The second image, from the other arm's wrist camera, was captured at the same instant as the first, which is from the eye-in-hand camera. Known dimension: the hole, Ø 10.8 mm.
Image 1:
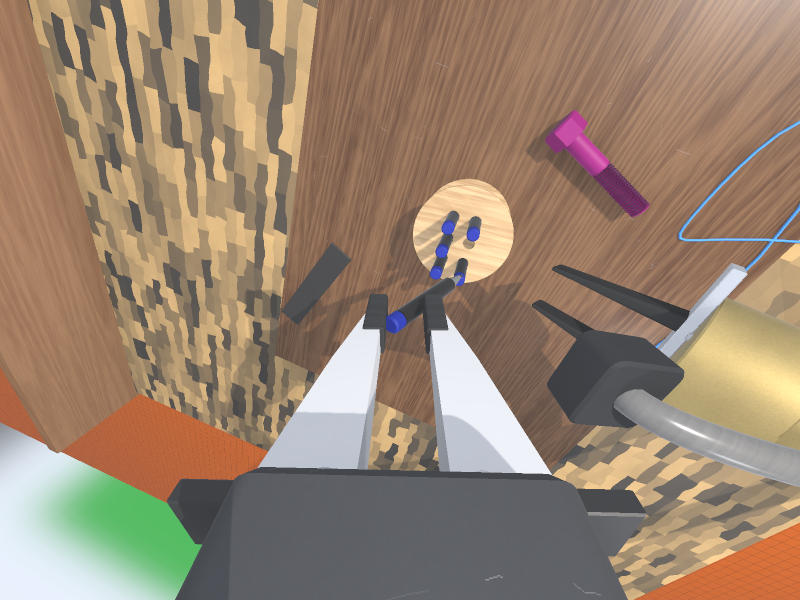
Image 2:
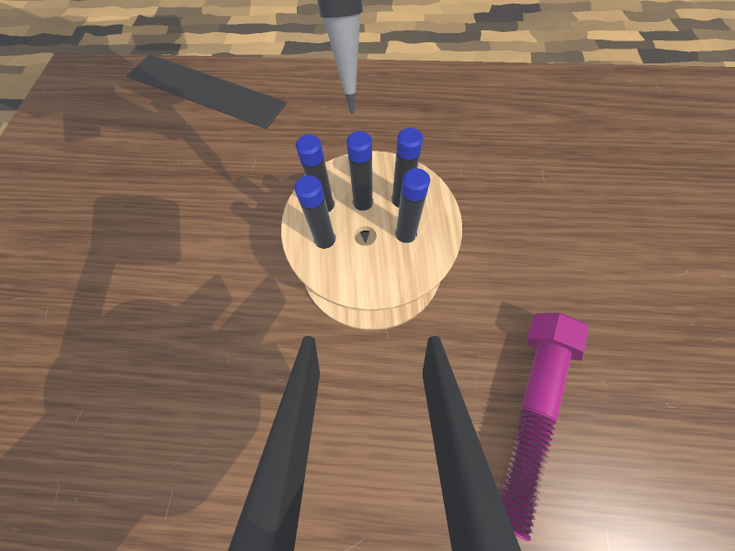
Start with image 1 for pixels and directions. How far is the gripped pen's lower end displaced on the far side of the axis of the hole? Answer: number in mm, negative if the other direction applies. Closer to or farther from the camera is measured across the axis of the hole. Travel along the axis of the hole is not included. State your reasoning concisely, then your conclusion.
Image 1: leading end at [462, 275], hole at [468, 243]
Image 2: leading end at [352, 113], hole at [365, 235]
Let g be the gap along the axis, d the offset away from image 1's camera, and s the offset to the right in image 1
s ≈ 0.1 mm
In image 1 it looks 22.4 mm out along the axis: 0.3 g + 0.95 d = 22.4
In image 2 it looks 33.2 mm out along the axis: 0.48 g - 0.09 d - 0.87 s = 33.2
Solving: g = 69.6 mm, d = 1.6 mm
Answer: +1.6
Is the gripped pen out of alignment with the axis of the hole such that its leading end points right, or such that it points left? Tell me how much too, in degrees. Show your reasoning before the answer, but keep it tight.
Leading end at [462, 275]
50 mm back along its center line: [425, 300]
If it were straight, that would be at [454, 309]
The difference has a component of 30.3 px left
At about 1.73 px/mm, that's 30.3 / 1.73 = 17.5 mm
Its rear end leans asin(17.5 / 50) = 20° that way, so its leading end points right
Answer: 20° right
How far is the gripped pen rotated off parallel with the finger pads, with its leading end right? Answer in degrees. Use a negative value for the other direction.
+34
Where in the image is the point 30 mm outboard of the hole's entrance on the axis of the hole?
[466, 254]
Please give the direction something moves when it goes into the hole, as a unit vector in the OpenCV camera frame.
[0.26, -0.46, 0.85]
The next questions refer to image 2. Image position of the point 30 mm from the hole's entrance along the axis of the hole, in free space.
[363, 198]
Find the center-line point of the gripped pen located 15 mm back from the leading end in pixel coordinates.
[345, 46]
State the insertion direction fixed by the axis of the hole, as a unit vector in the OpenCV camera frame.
[0.02, 0.36, 0.93]
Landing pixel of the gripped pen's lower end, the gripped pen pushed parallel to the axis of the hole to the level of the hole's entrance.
[362, 236]
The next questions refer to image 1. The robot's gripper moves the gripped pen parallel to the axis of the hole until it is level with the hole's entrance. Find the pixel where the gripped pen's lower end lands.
[468, 245]
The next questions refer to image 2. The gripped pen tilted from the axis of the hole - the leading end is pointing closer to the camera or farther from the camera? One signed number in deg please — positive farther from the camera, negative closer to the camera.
-20
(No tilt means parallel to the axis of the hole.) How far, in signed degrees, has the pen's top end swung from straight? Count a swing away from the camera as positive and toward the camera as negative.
+20°
